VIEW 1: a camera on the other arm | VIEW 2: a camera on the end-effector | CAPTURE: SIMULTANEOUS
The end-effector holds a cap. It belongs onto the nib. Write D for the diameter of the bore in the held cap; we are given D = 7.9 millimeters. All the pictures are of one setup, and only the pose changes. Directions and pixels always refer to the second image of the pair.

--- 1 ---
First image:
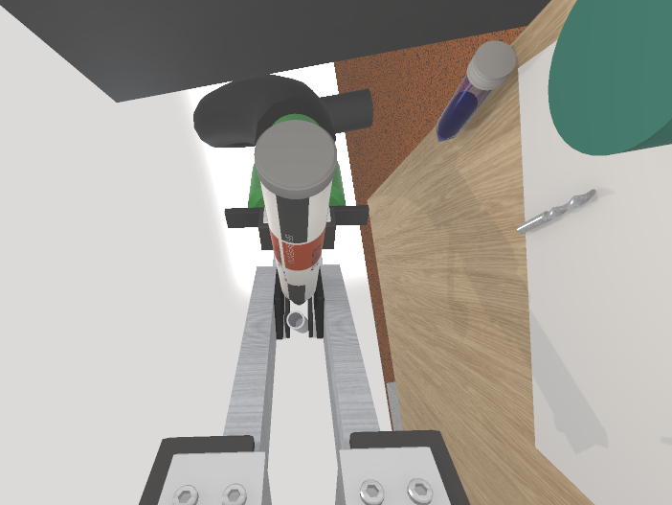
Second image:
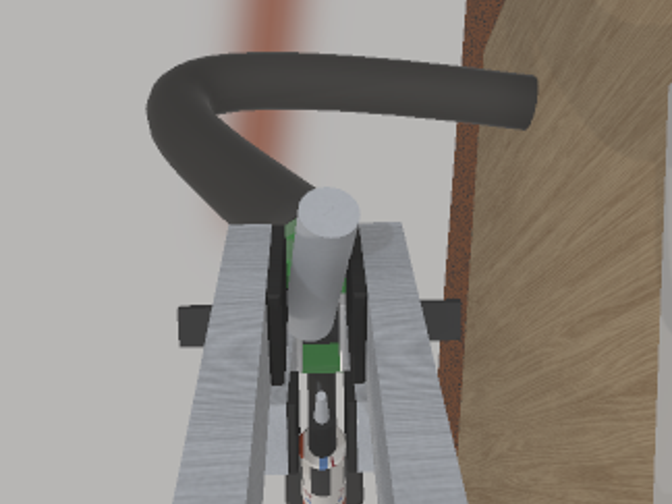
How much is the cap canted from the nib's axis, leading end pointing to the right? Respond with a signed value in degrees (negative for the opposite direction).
-6
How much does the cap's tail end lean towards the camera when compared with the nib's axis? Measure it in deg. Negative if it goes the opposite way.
5
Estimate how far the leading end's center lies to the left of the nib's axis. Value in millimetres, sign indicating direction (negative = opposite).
2
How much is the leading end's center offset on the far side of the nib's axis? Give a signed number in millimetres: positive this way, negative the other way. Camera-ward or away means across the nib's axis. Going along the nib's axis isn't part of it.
2
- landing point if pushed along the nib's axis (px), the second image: [312, 390]
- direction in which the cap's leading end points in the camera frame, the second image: [-0.13, 0.55, 0.83]
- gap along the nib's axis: 30 mm

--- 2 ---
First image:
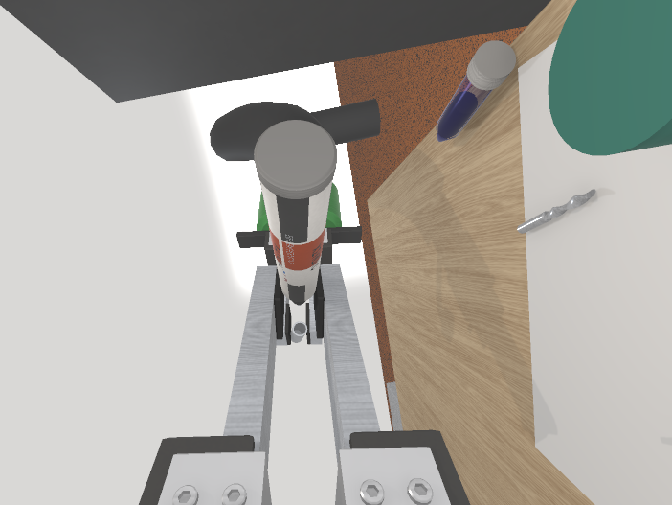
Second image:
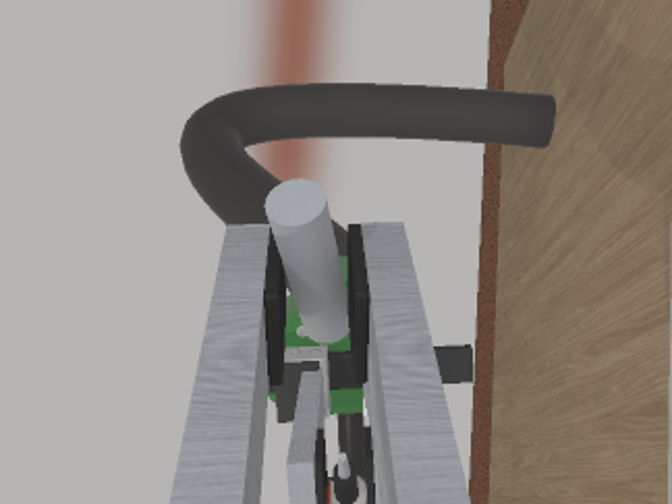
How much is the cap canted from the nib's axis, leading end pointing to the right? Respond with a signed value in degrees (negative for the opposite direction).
5
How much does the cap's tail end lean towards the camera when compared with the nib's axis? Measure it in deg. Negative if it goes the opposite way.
0
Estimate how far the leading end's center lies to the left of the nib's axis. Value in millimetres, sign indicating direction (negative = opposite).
0
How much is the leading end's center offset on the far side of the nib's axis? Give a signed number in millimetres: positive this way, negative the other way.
0
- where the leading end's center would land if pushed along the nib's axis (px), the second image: [343, 457]
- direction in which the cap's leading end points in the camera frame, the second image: [0.12, 0.61, 0.79]
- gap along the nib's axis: 69 mm

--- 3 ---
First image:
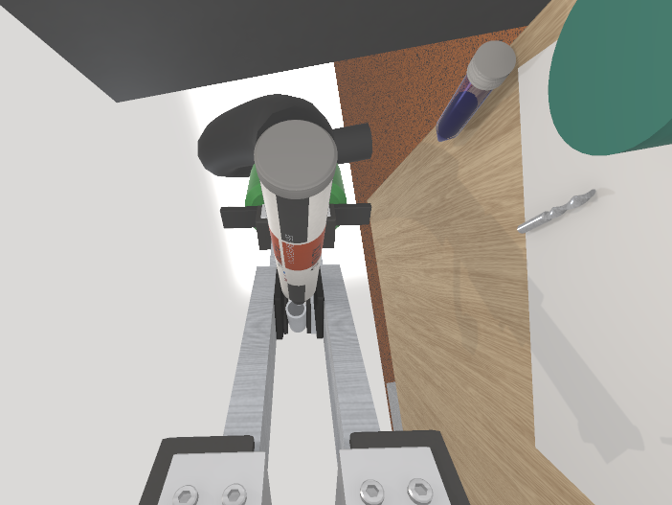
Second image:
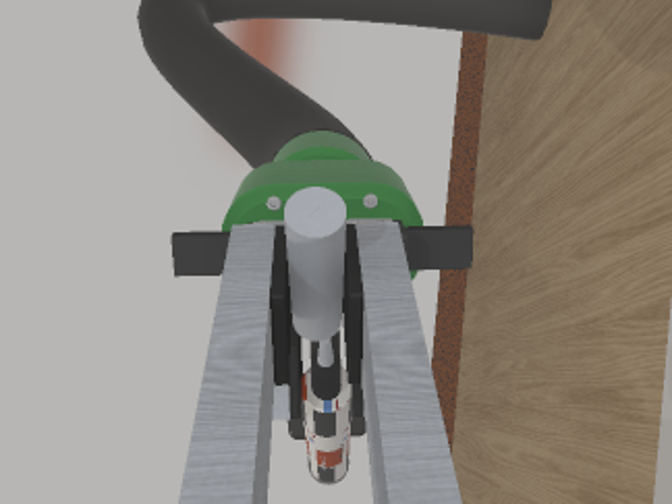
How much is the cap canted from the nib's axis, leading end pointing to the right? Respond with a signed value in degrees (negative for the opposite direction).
-1
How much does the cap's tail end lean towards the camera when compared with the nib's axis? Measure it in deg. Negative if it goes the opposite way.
-2
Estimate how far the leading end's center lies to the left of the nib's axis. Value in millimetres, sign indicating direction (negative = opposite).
1
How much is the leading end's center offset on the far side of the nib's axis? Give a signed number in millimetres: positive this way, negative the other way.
0
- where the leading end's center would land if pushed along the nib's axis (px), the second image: [318, 339]
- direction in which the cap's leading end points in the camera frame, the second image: [-0.02, 0.55, 0.84]
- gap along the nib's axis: 10 mm

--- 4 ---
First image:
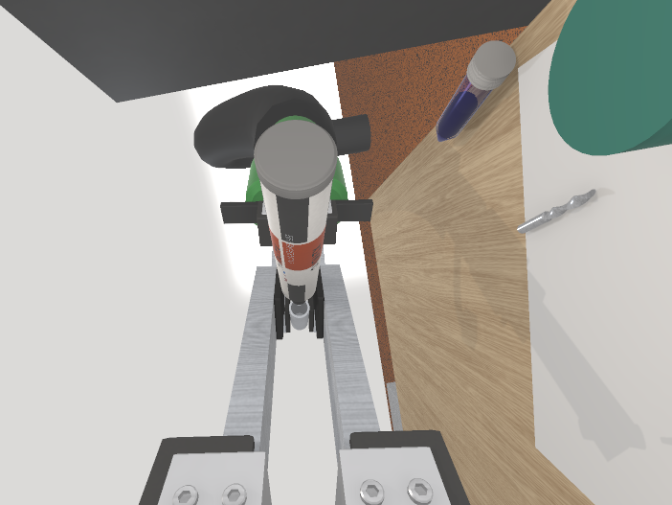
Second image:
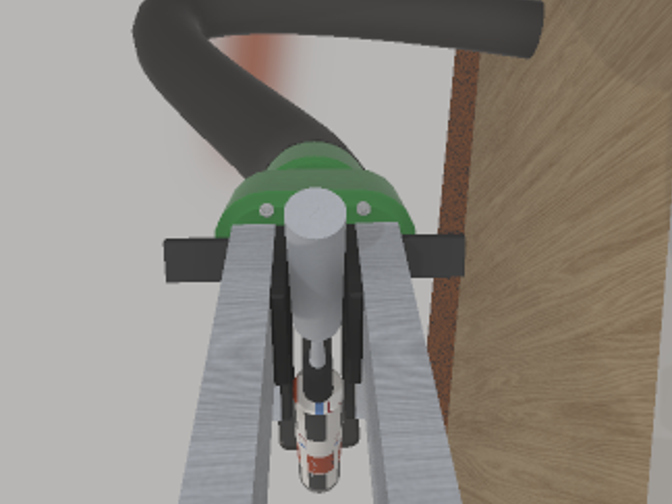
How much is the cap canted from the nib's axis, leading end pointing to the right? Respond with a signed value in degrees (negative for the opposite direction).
0
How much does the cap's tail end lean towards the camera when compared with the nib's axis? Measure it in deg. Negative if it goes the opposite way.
0
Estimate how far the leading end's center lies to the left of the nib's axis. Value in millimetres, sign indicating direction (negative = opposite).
0
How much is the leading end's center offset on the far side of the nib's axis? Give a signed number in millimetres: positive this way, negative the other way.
0
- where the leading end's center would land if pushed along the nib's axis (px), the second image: [317, 339]
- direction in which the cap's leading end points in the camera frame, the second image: [-0.02, 0.54, 0.84]
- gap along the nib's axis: 9 mm

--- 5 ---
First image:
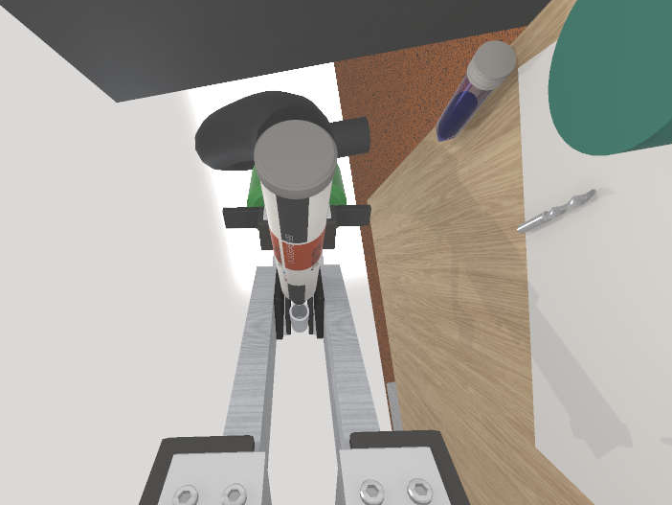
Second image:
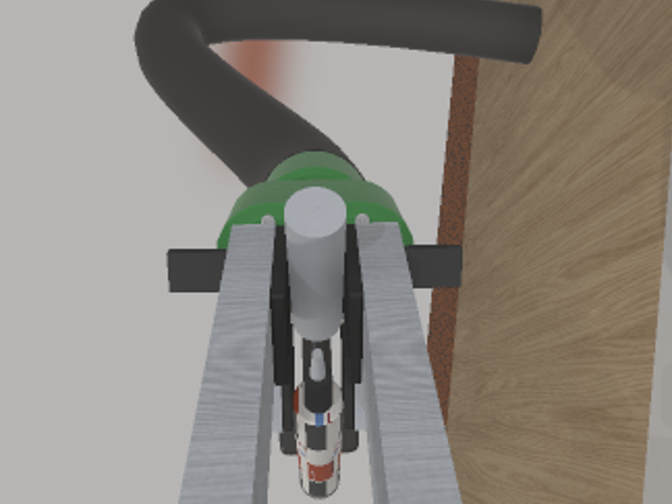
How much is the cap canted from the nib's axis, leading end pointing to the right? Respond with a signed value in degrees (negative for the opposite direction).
0
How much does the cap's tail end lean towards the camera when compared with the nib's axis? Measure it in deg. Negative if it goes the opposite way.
0
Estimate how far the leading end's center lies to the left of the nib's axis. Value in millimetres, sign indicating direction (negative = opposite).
0
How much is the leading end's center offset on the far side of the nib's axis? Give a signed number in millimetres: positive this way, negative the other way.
0
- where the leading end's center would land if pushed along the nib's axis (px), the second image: [317, 353]
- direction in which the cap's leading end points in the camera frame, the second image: [-0.02, 0.55, 0.84]
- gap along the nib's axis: 16 mm
